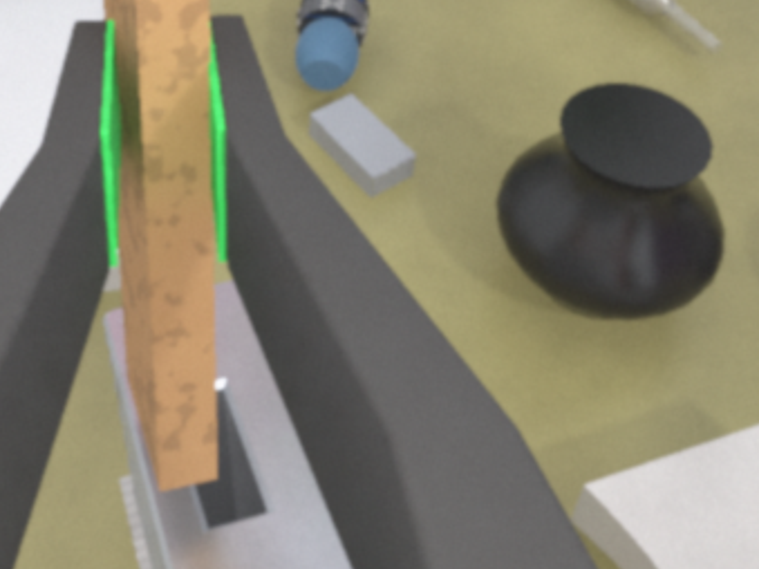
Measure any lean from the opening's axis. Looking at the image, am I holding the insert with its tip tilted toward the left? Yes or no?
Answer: Yes

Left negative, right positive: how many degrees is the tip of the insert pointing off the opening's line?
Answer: -4°

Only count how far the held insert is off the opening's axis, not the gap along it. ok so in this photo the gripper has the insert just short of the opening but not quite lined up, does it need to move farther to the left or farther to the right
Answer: farther to the right

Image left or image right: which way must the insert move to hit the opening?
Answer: Image right

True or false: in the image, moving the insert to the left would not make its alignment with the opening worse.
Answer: False

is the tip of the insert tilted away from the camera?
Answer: no

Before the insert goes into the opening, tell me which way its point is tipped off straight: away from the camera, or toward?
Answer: Toward

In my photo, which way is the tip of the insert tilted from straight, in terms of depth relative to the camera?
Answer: Toward the camera

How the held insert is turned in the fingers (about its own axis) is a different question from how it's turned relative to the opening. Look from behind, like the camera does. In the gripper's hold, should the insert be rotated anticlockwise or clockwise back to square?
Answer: It should be rotated clockwise by 12 degrees.

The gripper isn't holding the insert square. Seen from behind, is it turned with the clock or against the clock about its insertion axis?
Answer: It's turned against the clock.

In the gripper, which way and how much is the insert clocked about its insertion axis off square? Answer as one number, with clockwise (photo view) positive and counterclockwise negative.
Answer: -12°

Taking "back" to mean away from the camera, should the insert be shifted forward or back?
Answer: forward

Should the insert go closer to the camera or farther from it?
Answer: Closer

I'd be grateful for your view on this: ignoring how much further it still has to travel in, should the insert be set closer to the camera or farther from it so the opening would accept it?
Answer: closer
